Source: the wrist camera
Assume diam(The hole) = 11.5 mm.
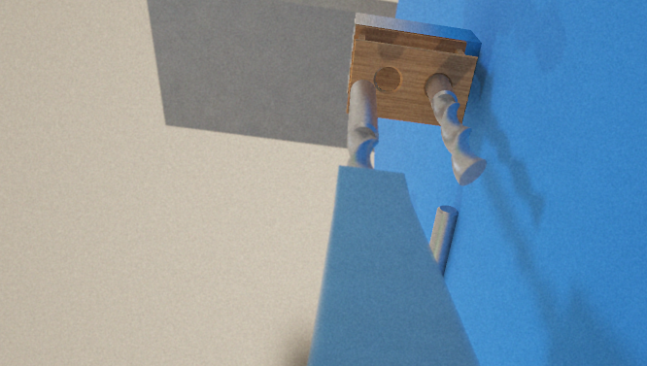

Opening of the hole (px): [388, 79]
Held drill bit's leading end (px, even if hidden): [363, 91]
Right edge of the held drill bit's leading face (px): [373, 90]
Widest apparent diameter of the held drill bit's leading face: 20 px
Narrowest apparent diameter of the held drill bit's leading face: 20 px
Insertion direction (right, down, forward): [-0.02, -0.52, 0.86]
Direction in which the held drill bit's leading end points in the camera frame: [-0.02, -0.52, 0.86]
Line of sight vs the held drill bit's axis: 17 degrees
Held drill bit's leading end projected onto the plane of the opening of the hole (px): [363, 84]
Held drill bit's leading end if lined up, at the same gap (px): [389, 86]

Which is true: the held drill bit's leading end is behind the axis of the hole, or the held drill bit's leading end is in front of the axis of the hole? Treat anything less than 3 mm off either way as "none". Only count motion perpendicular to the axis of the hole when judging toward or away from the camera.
none

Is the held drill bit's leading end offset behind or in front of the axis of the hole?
Behind

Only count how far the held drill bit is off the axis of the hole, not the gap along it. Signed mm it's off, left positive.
12 mm

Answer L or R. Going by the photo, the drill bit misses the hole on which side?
L

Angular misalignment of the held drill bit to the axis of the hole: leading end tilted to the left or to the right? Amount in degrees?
0 degrees
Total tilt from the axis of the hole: 0 degrees
